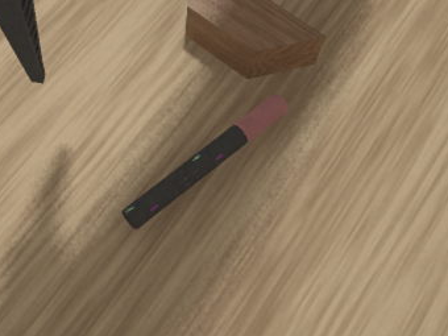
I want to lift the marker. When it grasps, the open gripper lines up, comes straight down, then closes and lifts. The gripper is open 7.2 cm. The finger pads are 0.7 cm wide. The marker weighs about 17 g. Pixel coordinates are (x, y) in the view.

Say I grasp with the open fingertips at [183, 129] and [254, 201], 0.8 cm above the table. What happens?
It's held firmly, and lifts cleanly.
